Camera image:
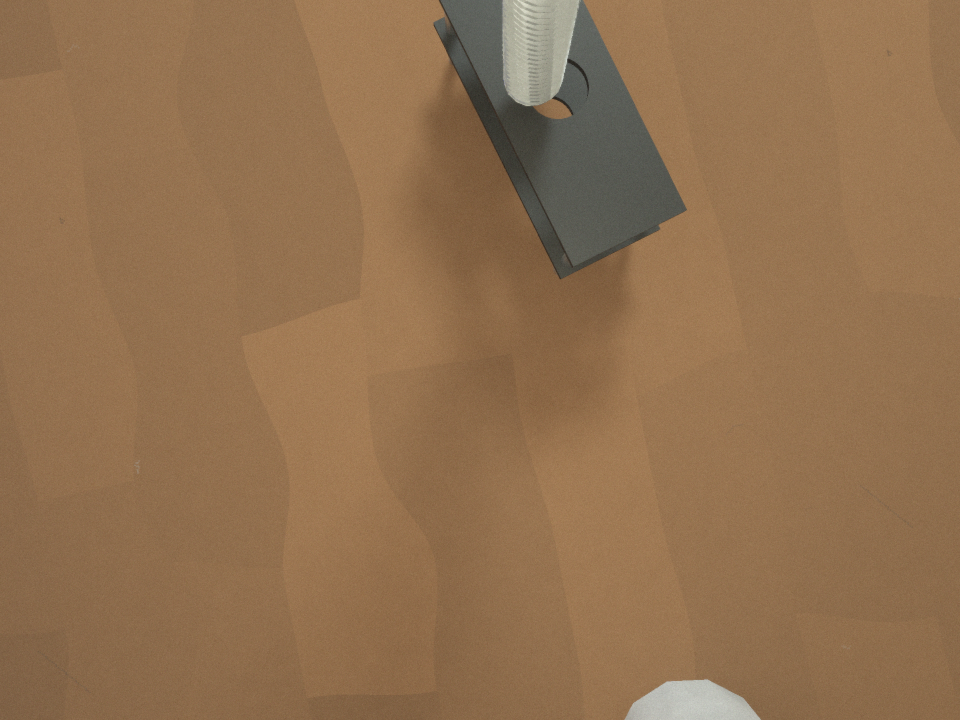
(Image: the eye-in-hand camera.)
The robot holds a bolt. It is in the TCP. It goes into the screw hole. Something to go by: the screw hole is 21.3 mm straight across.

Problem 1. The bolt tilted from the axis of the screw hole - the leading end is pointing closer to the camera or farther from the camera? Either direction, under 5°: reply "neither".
neither
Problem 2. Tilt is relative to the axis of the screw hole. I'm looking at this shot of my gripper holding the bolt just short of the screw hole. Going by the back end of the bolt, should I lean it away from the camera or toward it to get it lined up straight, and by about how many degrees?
Away from the camera, 3°
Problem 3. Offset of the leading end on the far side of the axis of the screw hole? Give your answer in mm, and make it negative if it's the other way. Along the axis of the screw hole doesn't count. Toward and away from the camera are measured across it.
-2.7
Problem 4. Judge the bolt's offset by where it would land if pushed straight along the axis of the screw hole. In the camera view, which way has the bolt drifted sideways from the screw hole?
To the left
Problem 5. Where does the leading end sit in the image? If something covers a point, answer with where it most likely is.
(532, 76)
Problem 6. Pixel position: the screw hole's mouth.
(557, 87)
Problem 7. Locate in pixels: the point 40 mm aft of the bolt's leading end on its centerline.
(538, 23)
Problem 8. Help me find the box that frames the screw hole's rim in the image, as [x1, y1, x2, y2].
[527, 56, 588, 118]
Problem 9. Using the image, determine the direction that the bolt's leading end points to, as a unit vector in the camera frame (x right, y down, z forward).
[0.04, -0.06, 1.00]
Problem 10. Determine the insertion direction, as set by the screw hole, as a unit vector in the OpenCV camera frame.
[0.00, -0.01, 1.00]
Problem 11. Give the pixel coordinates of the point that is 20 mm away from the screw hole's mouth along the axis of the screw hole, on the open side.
(565, 63)
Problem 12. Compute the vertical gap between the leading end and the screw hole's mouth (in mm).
10.5 mm
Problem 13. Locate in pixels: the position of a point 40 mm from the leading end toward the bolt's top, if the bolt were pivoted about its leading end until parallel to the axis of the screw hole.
(544, 16)
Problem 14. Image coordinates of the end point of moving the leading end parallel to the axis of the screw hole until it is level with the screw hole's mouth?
(530, 89)
